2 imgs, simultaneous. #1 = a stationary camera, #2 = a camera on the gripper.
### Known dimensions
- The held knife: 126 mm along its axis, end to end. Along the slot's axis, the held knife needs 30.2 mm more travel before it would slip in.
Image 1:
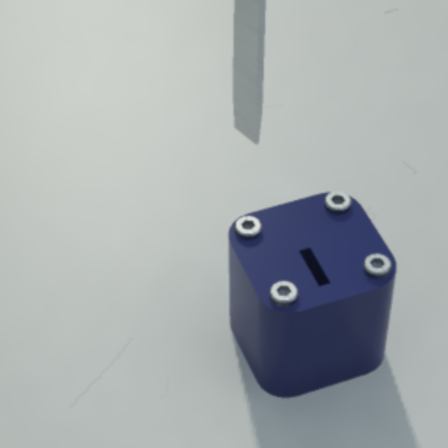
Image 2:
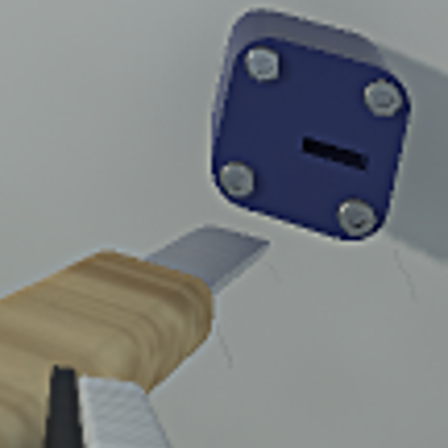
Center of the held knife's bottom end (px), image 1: [246, 135]
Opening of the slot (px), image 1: [314, 266]
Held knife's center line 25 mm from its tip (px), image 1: [249, 26]
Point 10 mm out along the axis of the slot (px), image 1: [316, 237]
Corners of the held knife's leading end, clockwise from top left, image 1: [234, 127], [237, 127], [258, 143], [255, 144]
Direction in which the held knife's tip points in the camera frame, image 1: [-0.02, 0.84, 0.54]
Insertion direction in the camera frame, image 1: [0.00, 0.65, 0.76]
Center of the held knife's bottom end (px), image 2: [239, 235]
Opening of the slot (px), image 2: [335, 153]
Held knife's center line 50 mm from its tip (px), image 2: [159, 289]
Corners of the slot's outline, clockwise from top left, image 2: [304, 136], [369, 156], [366, 171], [301, 151]
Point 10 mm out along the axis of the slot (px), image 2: [341, 170]
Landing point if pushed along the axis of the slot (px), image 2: [236, 179]
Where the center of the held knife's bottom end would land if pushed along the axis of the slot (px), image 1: [246, 230]
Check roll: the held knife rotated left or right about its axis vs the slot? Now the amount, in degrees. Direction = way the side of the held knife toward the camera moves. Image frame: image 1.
Right, 7°
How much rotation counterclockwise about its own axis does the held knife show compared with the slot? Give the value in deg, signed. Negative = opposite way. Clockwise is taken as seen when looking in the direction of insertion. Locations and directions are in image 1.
7
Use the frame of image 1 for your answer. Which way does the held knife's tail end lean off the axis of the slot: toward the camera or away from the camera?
Away
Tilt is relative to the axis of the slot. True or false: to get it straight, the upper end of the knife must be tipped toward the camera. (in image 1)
True
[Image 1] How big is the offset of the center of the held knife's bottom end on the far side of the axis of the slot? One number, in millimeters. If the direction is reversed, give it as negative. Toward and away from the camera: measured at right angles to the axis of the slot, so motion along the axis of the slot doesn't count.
11.1
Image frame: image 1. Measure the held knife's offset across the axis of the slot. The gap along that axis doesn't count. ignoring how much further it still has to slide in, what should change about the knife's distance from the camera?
make it closer
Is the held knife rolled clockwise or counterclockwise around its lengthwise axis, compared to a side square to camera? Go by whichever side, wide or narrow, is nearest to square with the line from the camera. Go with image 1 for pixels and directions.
Counterclockwise
